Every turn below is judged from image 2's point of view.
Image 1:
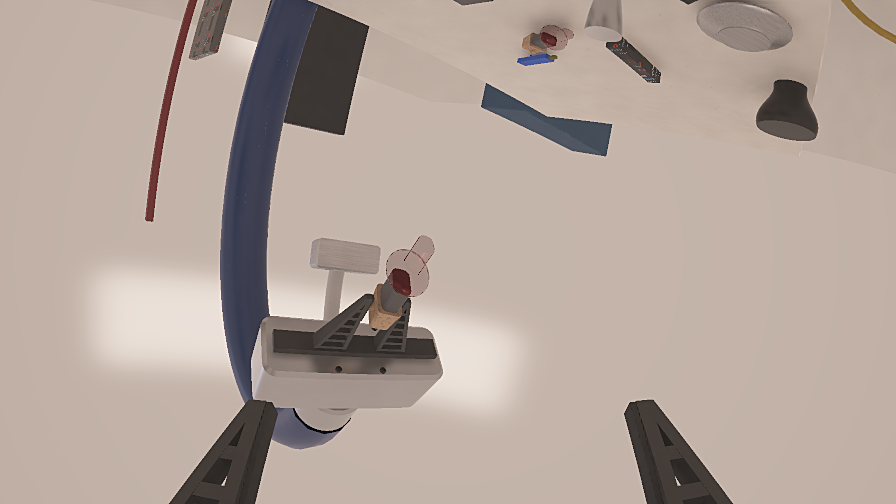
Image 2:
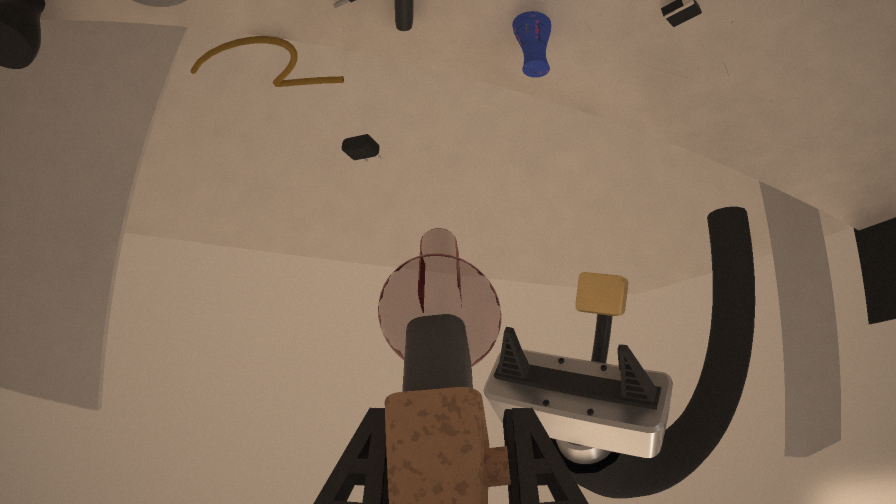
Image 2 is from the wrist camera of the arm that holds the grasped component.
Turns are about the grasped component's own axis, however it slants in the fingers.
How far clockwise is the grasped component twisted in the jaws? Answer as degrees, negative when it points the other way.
-8

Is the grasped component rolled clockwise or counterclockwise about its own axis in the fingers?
Counterclockwise

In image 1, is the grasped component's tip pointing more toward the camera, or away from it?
Toward
